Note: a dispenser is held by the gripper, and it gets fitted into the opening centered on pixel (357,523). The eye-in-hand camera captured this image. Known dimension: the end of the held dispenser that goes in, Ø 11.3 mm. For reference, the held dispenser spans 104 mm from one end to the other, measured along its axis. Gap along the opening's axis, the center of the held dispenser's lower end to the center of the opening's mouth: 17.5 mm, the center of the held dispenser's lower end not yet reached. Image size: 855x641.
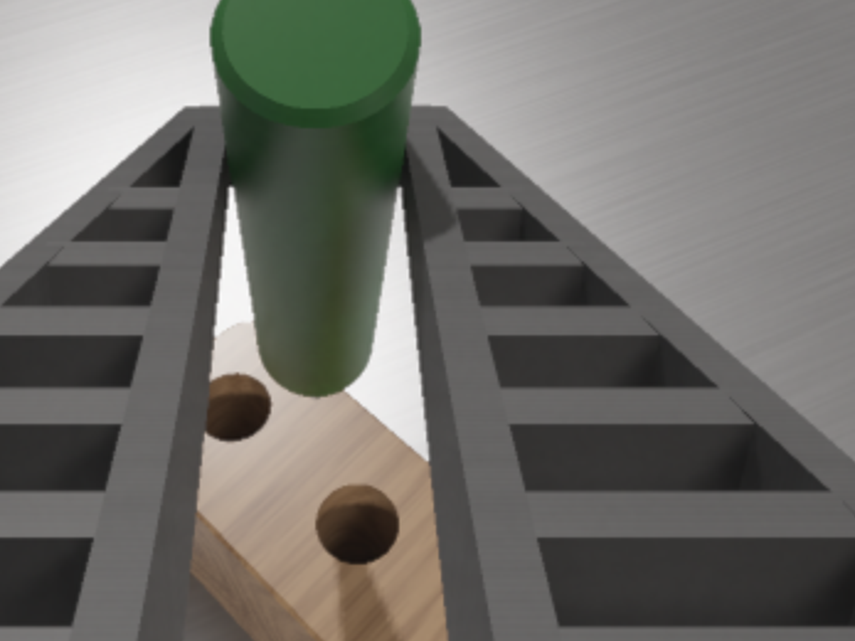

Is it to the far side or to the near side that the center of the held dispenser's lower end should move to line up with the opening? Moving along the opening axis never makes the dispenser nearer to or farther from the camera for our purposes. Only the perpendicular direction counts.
Near side

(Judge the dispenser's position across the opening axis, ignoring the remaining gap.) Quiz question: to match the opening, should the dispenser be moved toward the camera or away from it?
Toward it

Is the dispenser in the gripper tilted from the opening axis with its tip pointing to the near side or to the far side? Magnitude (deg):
Far side, 16°

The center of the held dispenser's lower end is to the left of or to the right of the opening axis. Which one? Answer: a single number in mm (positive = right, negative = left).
-5

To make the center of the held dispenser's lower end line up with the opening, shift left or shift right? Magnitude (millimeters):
Right, 5 mm

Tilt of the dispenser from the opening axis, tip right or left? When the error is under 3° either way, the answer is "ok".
ok

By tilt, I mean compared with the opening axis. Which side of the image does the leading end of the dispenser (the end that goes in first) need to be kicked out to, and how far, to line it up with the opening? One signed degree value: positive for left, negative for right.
-2°

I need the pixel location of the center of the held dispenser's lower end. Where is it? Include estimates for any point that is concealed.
(315, 392)

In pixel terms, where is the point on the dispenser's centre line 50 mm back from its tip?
(315, 282)

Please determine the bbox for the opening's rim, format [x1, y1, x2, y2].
[315, 484, 399, 564]

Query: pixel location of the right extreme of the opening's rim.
(399, 520)

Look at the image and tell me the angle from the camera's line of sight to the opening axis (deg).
24°

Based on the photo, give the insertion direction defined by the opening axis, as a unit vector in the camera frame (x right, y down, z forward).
[0.04, 0.69, 0.72]

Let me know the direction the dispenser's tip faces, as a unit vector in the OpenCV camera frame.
[0.00, 0.46, 0.89]

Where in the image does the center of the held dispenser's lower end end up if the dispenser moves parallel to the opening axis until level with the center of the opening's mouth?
(320, 448)
